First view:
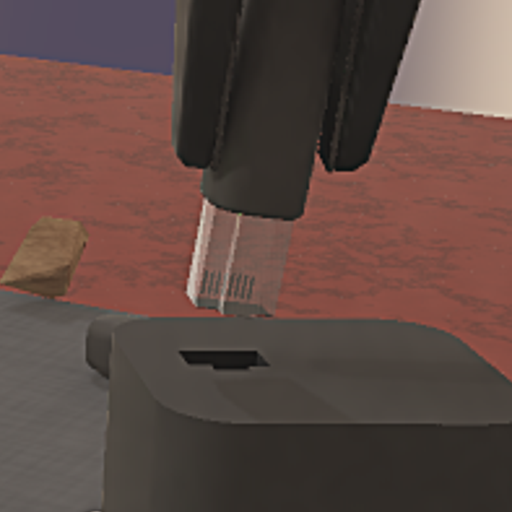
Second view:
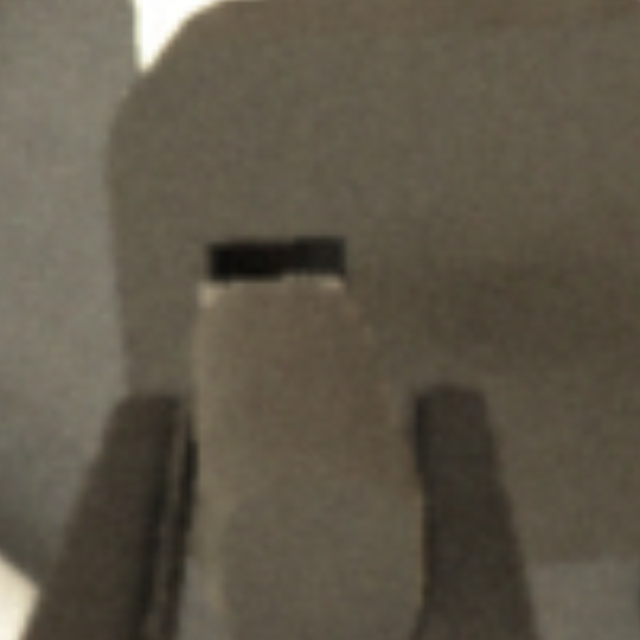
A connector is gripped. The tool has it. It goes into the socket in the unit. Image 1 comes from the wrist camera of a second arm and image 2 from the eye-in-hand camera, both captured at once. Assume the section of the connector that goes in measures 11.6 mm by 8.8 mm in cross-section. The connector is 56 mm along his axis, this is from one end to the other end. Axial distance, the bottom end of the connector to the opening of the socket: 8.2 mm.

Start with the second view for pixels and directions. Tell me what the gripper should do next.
Tilt the connector's tail end 6.5° left, pivoting on its tip. Move the connector 1 mm closer to the camera. Then slide it straight in.
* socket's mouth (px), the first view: [223, 358]
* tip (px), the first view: [229, 306]
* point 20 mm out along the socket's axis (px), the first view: [234, 224]
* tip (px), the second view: [272, 318]
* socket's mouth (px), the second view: [278, 278]
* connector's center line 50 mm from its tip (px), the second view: [314, 543]
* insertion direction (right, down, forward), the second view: [-0.06, -0.09, 0.99]
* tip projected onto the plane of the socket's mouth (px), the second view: [278, 291]
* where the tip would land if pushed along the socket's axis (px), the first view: [225, 360]

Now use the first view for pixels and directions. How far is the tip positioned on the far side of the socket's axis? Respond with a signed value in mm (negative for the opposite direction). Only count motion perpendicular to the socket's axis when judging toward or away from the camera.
-1

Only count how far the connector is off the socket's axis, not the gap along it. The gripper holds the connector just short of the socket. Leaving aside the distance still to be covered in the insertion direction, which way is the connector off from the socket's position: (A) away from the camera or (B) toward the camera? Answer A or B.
B
